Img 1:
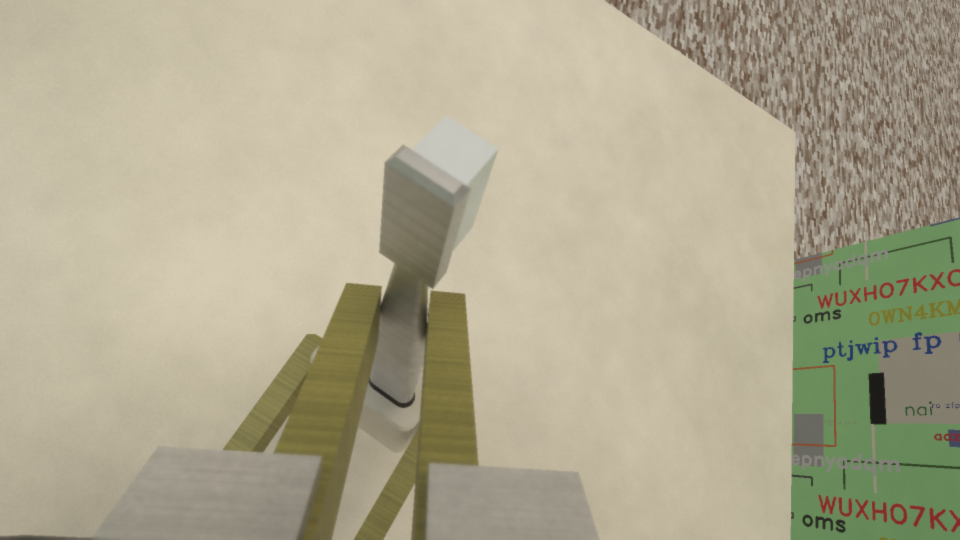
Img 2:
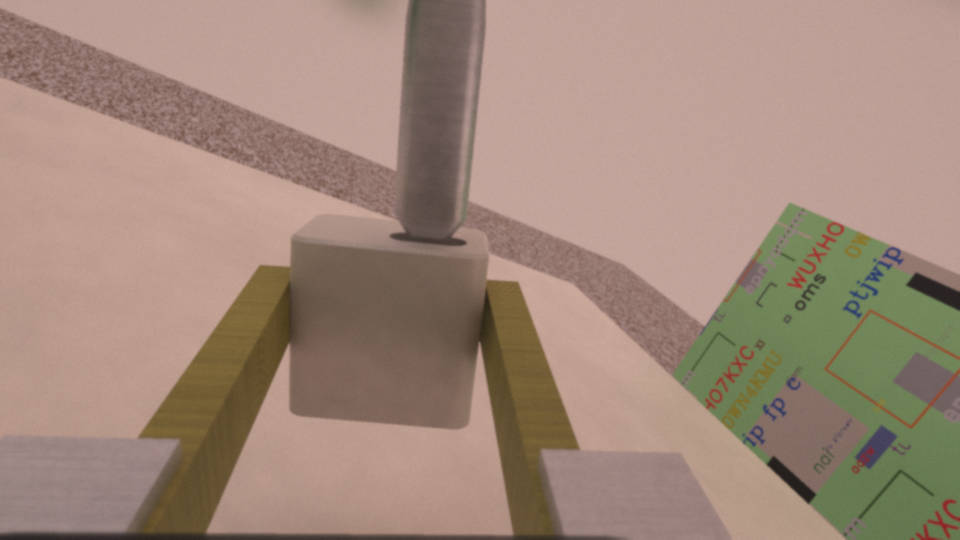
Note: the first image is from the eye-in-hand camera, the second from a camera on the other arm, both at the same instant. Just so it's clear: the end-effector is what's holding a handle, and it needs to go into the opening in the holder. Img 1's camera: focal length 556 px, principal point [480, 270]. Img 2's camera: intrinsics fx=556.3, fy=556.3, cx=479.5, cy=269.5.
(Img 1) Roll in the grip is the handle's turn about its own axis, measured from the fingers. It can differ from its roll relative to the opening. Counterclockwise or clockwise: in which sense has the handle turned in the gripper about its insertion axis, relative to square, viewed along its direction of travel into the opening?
Clockwise
